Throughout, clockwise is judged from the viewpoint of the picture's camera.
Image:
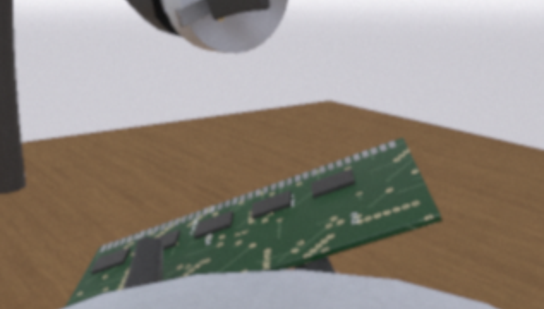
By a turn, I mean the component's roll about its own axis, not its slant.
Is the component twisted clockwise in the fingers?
No
